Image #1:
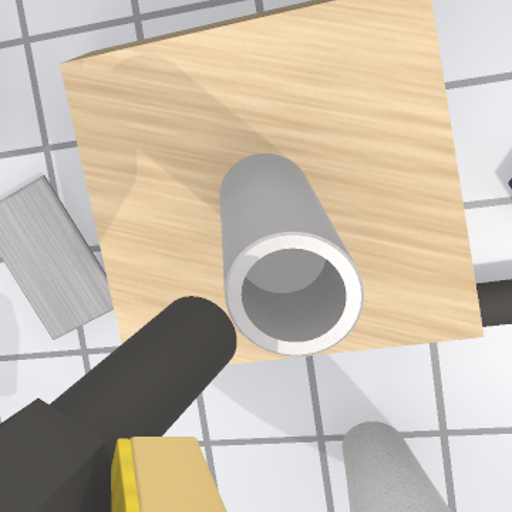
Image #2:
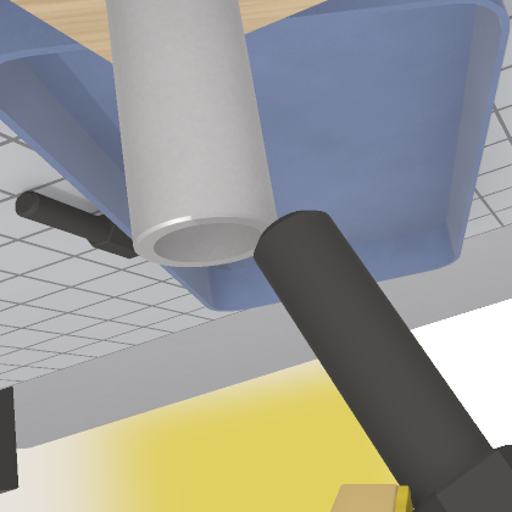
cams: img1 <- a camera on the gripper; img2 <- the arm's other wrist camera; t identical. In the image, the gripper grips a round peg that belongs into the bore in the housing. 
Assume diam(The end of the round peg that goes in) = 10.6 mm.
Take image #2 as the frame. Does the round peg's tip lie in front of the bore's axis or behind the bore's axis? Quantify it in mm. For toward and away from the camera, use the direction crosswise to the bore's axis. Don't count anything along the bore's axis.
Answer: 8.2 mm in front
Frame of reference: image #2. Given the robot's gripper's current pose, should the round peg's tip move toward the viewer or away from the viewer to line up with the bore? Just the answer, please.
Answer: Away
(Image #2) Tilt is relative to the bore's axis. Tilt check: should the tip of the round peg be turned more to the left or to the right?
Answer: right
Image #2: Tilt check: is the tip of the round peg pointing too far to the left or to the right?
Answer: left
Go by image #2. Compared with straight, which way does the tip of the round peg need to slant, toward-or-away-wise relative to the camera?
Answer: Toward the camera
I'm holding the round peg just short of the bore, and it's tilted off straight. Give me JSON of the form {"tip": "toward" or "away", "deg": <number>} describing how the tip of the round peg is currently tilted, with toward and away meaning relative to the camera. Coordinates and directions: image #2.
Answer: {"tip": "away", "deg": 10}
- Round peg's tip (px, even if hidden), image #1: [202, 329]
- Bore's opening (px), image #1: [293, 295]
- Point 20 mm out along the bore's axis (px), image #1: [310, 357]
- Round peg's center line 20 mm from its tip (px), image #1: [135, 393]
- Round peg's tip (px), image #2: [288, 231]
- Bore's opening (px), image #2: [210, 243]
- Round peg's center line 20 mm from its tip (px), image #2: [373, 357]
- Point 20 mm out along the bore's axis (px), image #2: [231, 390]
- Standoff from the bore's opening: 3.1 mm
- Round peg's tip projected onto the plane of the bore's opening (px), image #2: [284, 209]
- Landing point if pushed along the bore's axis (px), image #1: [202, 321]
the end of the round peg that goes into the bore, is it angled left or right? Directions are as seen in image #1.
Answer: right
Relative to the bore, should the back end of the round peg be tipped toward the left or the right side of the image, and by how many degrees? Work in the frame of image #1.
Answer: Toward the right side, 22 degrees
